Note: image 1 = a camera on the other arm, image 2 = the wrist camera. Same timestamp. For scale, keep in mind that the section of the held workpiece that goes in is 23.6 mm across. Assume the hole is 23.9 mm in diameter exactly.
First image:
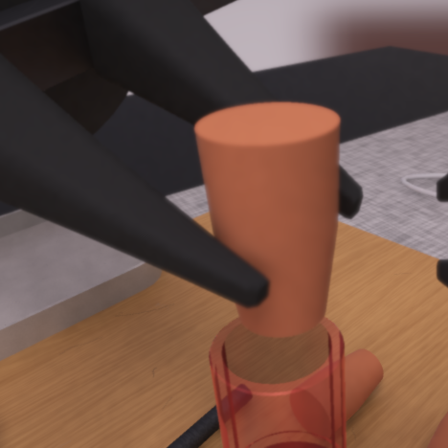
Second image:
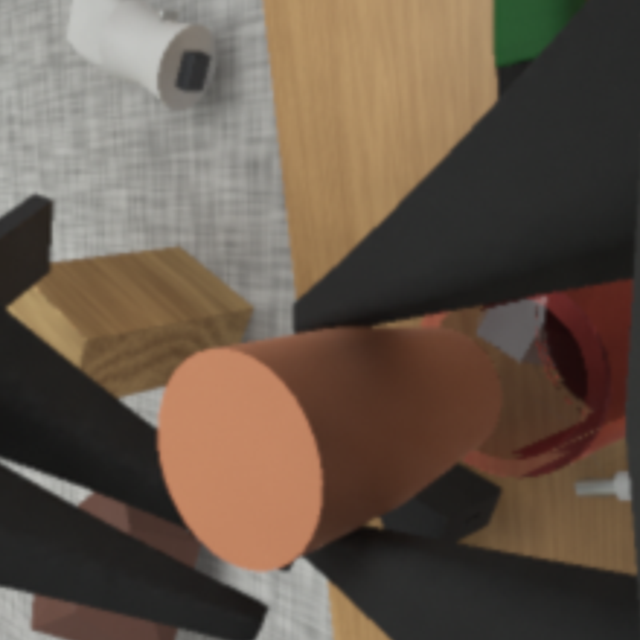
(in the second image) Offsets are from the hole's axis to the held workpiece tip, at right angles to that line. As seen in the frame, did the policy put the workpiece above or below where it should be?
Above

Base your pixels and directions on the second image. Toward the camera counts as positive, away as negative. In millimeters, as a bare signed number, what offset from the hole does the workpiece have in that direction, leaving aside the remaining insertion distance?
-2.7
